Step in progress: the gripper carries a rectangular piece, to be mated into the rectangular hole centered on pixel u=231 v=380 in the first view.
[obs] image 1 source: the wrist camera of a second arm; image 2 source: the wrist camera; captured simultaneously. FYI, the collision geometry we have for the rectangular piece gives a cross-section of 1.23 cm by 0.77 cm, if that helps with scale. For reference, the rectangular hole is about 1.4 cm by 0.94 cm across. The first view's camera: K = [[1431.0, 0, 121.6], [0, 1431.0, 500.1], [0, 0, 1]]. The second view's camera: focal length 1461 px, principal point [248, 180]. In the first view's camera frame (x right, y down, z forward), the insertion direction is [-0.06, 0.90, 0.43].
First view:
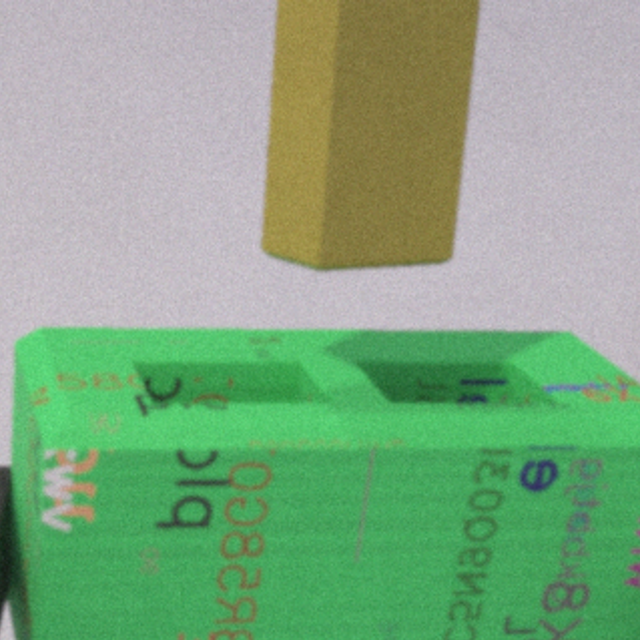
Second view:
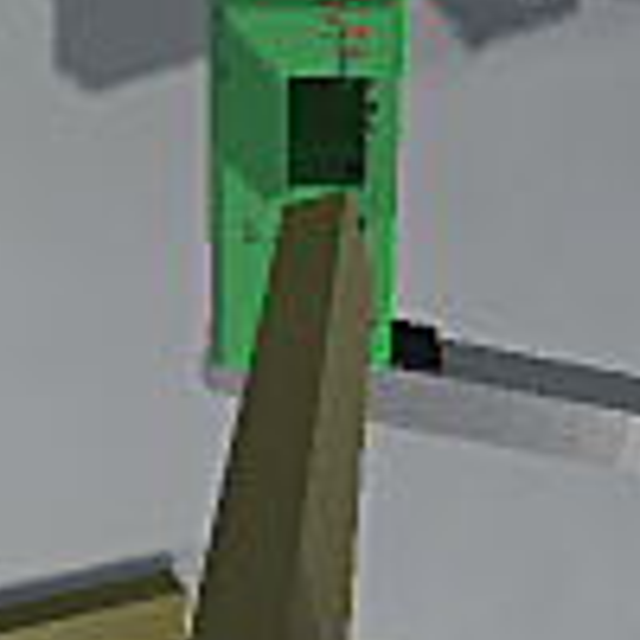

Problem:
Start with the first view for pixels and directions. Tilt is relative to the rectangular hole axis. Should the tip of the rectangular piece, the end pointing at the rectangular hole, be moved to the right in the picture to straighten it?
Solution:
No
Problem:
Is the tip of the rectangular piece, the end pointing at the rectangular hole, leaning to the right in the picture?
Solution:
Yes
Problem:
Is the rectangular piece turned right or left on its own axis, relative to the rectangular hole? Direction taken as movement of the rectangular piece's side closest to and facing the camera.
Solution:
right
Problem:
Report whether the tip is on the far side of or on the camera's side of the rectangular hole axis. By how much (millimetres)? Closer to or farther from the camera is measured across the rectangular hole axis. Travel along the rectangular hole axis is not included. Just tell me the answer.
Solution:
3 mm to the far side
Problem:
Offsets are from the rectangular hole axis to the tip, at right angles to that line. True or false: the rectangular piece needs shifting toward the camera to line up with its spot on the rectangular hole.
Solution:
True
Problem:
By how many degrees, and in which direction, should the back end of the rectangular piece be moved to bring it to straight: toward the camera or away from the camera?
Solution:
6°, toward the camera
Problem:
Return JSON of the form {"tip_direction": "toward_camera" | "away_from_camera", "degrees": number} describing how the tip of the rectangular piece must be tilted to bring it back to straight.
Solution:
{"tip_direction": "away_from_camera", "degrees": 6}
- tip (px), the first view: [355, 260]
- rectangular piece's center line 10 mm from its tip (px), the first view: [367, 125]
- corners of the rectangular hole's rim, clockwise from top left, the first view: [132, 359], [301, 360], [335, 402], [153, 402]
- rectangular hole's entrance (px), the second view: [324, 269]
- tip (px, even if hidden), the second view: [330, 240]
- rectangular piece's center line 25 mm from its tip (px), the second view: [314, 348]
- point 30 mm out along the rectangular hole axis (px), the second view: [337, 396]
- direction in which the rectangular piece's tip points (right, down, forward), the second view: [0.11, -0.41, 0.91]
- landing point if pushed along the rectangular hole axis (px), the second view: [326, 206]
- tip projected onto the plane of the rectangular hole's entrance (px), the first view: [339, 380]
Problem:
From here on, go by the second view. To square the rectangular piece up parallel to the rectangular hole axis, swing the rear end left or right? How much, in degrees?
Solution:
7° right
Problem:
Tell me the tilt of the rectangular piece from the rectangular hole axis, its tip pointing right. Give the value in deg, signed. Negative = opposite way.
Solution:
+7
